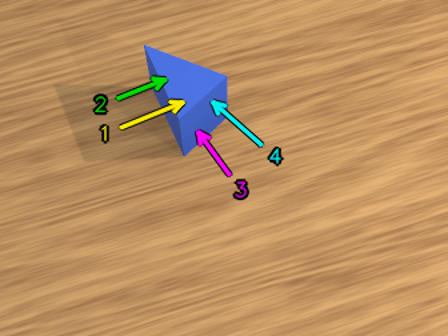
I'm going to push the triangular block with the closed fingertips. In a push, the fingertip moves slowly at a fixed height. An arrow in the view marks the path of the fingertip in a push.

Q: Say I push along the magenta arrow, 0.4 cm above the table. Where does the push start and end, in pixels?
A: From (229, 174) to (198, 132)

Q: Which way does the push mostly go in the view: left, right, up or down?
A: up

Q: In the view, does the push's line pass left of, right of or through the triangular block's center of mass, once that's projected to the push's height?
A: Through it

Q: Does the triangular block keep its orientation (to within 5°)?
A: Yes.
